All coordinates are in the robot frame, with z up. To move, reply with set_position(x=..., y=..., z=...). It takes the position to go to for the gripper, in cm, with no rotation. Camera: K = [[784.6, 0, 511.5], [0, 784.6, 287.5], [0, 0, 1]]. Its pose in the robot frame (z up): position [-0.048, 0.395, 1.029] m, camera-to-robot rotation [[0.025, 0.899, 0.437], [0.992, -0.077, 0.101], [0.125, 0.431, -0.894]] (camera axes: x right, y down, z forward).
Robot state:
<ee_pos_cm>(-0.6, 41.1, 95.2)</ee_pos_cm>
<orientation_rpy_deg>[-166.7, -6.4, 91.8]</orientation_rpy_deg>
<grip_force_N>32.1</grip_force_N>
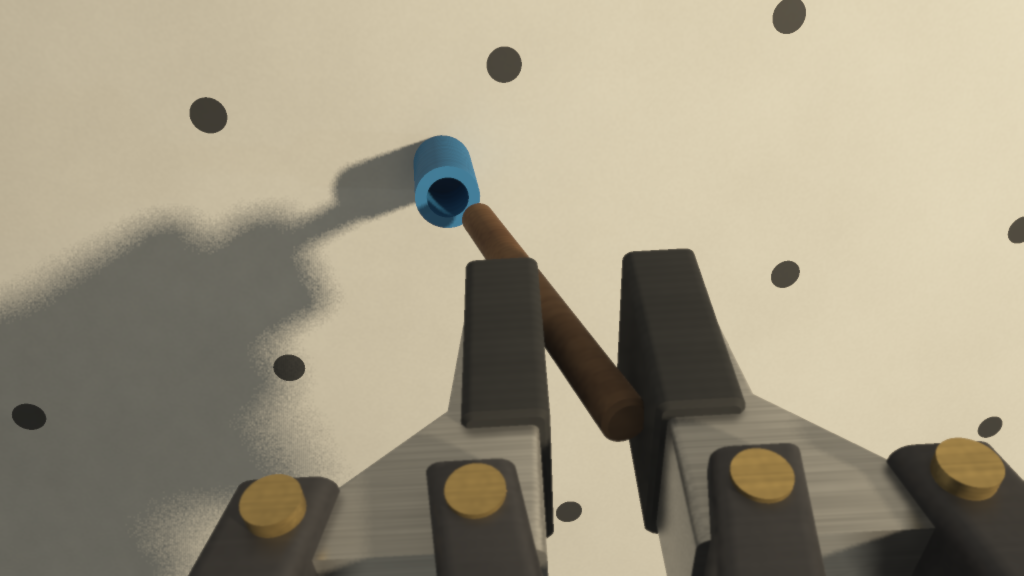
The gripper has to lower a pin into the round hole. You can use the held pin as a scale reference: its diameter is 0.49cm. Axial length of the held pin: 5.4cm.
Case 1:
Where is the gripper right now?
(-0.6, 41.1, 95.2)
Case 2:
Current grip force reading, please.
32.1 N
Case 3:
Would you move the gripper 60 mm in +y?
set_position(x=-0.6, y=47.1, z=95.2)
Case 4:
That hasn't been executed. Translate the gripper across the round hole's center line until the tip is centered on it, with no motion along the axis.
set_position(x=-0.7, y=40.7, z=95.2)
